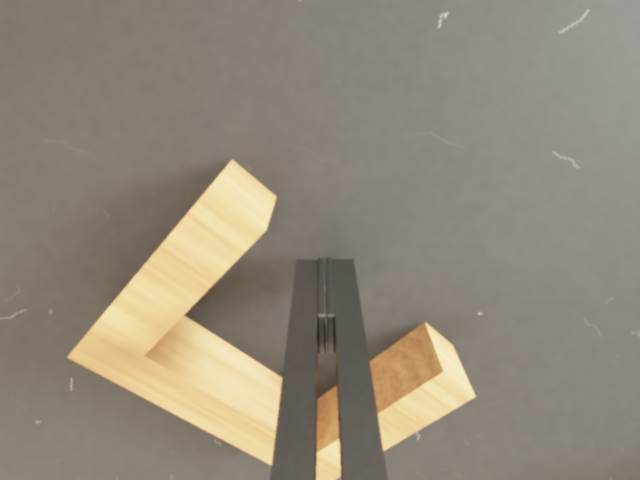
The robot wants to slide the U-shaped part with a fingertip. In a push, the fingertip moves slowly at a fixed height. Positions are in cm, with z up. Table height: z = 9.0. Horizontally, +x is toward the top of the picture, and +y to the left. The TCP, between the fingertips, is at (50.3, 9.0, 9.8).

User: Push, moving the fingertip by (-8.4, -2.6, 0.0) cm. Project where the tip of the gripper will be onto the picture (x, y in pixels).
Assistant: (382, 434)

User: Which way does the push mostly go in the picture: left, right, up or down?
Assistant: down

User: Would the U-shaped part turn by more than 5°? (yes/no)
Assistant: yes

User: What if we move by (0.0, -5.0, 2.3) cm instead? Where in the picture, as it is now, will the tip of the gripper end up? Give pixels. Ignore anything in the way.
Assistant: (509, 320)
